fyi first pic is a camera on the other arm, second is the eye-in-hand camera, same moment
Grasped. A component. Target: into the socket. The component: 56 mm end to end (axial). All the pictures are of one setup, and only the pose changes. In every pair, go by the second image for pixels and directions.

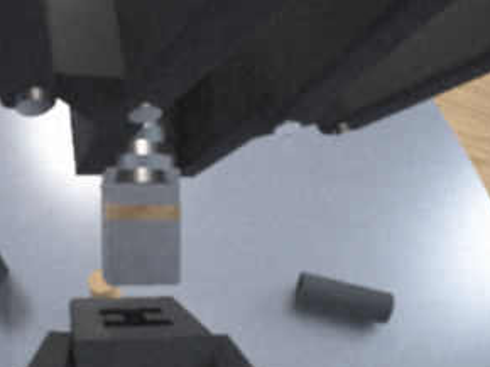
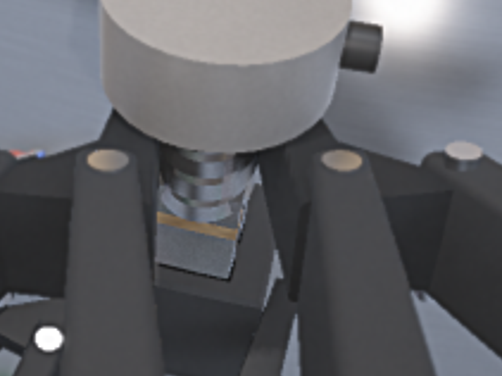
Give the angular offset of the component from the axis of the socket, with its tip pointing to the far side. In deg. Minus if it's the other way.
-6.0
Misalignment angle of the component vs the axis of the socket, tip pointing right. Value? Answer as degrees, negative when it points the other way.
-0.3
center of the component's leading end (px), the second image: (198, 243)
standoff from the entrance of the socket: 9 mm

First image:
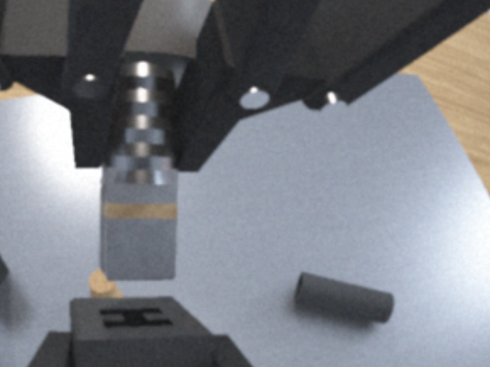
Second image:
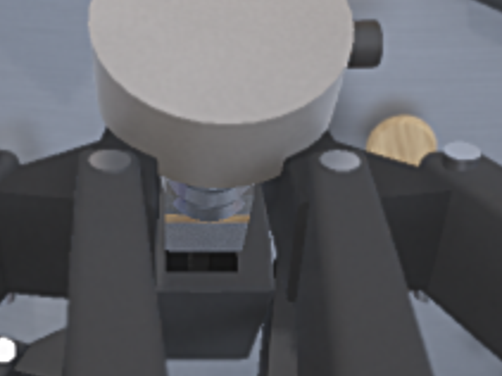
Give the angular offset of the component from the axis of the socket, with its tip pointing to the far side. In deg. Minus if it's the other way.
0.0
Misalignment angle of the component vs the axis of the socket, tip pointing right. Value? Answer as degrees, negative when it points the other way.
0.0
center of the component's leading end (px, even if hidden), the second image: (203, 220)
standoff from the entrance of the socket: 9 mm

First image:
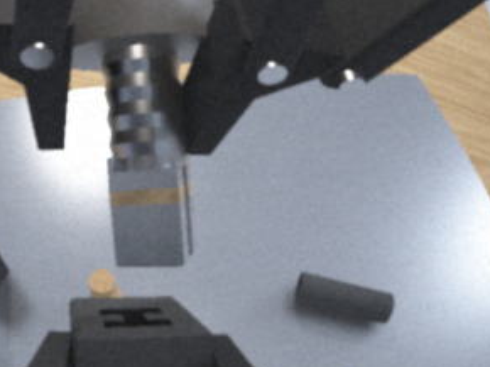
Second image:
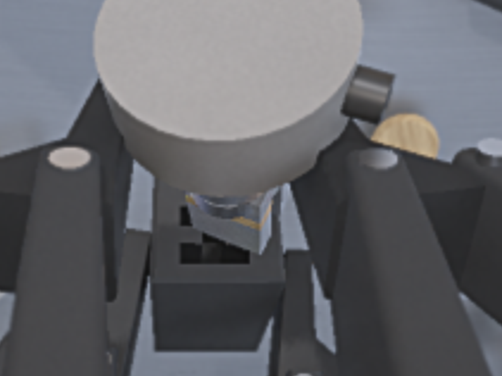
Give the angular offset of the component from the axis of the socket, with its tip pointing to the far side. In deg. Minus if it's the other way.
4.2
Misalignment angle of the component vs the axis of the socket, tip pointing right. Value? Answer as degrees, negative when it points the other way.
6.4
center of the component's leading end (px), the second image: (242, 213)
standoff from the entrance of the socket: 13 mm

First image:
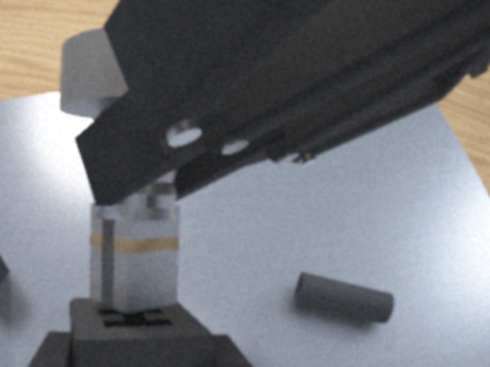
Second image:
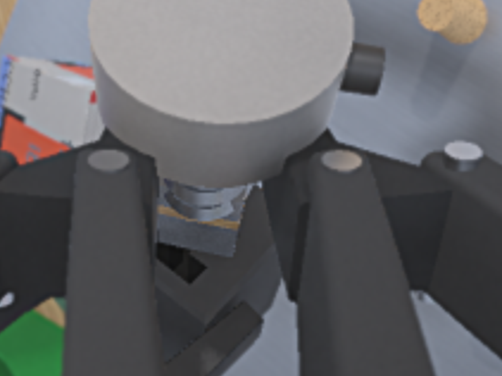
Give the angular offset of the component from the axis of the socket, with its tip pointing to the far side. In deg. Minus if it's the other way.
0.0
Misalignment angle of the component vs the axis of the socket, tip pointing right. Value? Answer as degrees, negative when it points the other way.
0.0
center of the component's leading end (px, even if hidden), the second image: (203, 220)
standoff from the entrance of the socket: 2 mm

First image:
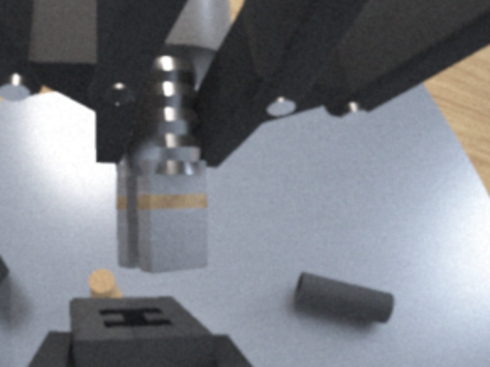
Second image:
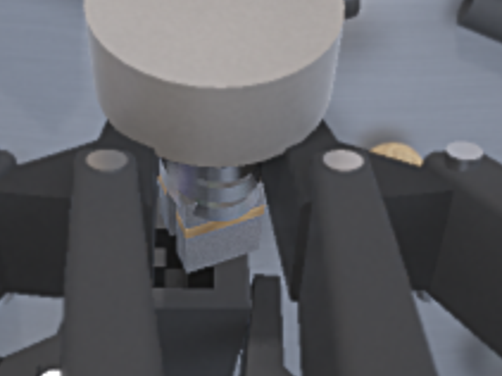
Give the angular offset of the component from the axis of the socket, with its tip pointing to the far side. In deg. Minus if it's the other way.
-2.6
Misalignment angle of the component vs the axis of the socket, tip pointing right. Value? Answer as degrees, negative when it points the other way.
2.2
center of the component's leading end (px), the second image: (209, 234)
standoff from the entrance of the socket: 11 mm
